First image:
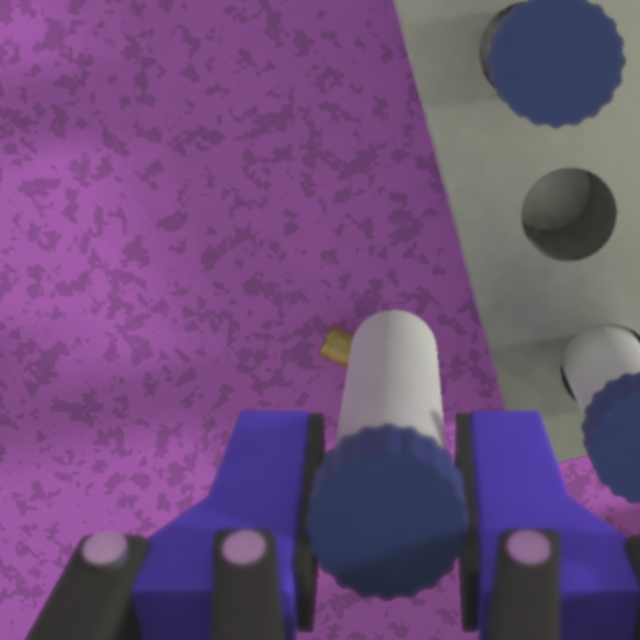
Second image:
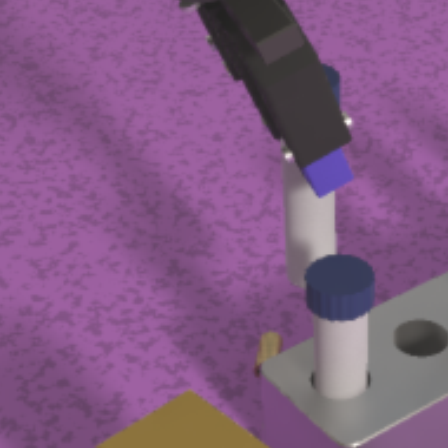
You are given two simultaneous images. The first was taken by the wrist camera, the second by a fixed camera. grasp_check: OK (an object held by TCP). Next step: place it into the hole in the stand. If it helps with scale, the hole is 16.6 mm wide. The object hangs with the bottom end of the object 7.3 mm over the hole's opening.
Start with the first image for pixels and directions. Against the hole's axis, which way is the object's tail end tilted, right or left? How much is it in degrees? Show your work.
Tip at (393, 349)
50 mm back along its center line: (389, 471)
If it were straight, that would be at (389, 471)
The difference has a component of 0.0 px left
At about 7.99 px/mm, that's 0.0 / 7.99 = 0.0 mm
Its tail end leans asin(0.0 / 50) = 0° that way
Final answer: 0°

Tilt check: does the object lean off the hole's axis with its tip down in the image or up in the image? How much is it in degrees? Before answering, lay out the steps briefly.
Tip at (393, 349)
50 mm back along its center line: (389, 471)
If it were straight, that would be at (389, 471)
The difference has a component of 0.0 px up in the image
At about 7.46 px/mm, that's 0.0 / 7.46 = 0.0 mm
Its tail end leans asin(0.0 / 50) = 0° that way
Final answer: 0°

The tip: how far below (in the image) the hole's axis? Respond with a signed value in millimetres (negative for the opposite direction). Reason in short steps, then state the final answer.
Tip at (393, 349), hole at (569, 215)
Gap along the axis ≈ 7.3 mm
Pushed straight in, it lands at (394, 336)
Its miss has a component of 121.8 px down in the image
Scale that way ≈ 5.55 px/mm
Offset = 121.8 / 5.55 = 21.9 mm
Final answer: 21.9
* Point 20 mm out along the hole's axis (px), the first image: (588, 238)
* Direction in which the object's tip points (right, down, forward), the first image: [0.00, -0.21, 0.98]
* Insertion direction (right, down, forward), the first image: [0.00, -0.21, 0.98]
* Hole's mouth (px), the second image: (420, 337)
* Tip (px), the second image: (311, 275)
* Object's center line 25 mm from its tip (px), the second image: (309, 204)
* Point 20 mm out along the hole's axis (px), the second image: (423, 282)
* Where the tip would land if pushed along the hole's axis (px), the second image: (311, 295)
